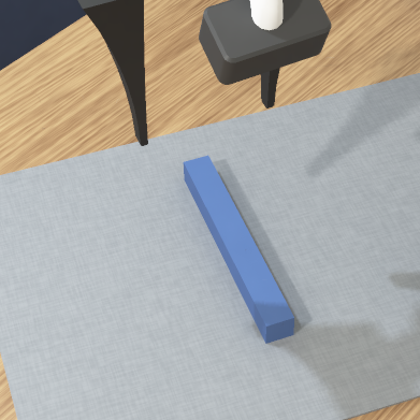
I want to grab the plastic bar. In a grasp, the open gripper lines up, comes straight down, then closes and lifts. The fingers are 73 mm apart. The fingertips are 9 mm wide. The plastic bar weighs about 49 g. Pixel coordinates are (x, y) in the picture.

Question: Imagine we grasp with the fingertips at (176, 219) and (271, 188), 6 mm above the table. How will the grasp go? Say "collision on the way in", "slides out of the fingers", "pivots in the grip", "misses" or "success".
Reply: success
